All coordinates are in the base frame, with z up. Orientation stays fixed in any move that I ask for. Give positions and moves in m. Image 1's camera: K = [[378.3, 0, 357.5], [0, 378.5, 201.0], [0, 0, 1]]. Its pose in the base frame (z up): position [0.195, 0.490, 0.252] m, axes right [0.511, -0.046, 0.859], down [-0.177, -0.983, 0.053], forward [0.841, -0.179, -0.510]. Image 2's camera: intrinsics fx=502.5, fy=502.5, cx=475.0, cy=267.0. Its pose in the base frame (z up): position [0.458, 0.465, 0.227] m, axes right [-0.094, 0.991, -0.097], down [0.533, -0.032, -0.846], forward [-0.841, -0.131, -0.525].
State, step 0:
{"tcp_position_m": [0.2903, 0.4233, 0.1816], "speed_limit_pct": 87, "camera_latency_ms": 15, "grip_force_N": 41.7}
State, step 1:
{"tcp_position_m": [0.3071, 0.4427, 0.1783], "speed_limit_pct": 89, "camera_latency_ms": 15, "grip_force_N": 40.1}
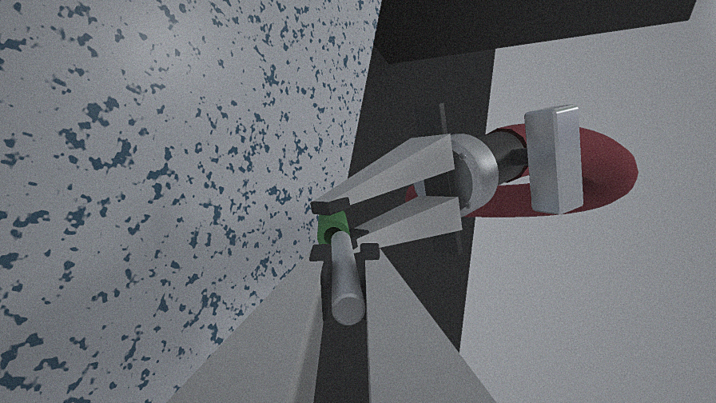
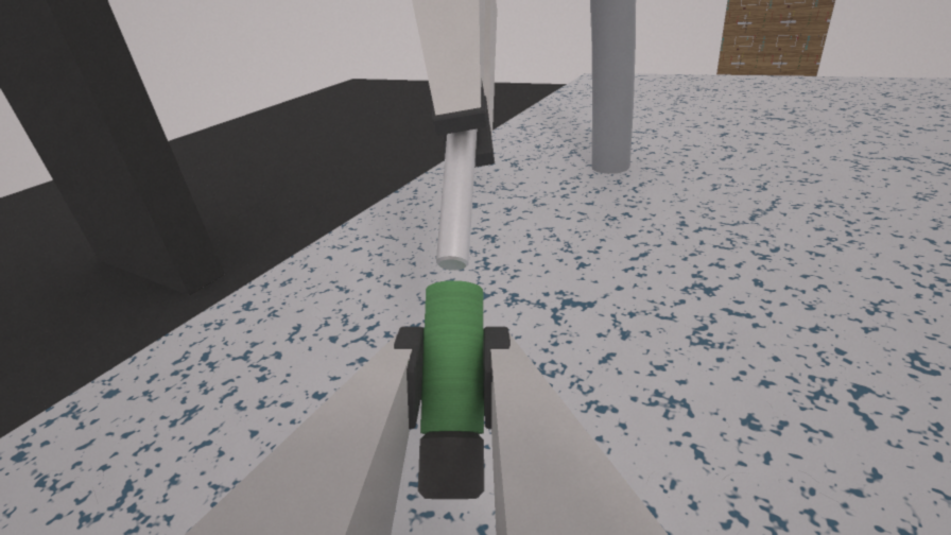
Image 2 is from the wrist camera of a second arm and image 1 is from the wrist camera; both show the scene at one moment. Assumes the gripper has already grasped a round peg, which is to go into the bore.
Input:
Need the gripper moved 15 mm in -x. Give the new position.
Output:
[0.2921, 0.4427, 0.1783]
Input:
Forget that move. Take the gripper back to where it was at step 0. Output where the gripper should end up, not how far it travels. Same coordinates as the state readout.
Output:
[0.2903, 0.4233, 0.1816]
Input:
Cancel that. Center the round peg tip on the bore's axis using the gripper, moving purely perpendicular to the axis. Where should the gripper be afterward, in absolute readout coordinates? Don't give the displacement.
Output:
[0.3052, 0.4429, 0.1756]
